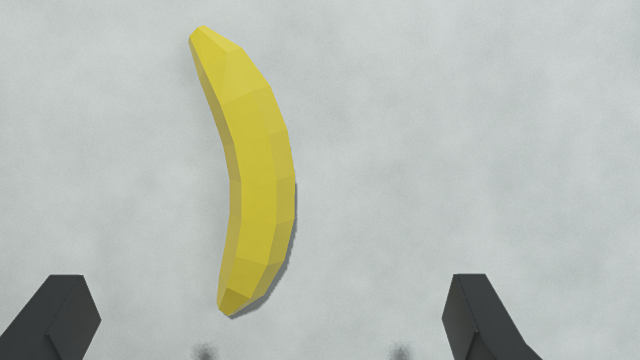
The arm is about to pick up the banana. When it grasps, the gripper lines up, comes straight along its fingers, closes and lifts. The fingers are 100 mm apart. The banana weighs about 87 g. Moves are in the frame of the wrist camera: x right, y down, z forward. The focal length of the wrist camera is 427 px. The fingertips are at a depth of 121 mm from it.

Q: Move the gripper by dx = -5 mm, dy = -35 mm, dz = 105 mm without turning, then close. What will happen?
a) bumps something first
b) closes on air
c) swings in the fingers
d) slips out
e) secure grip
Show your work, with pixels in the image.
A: Open fingertips: [190, 176] and [379, 176]
Their height above the table: 12 mm
Way in: clear.
The fingers overlap it by 24 mm from their tips.
Width at the pads: 34 mm
Once gripped, the pads press on it head-on.
Weight: about 87 g
Center of mass: [249, 177]
The pads can hold that.
Answer: e
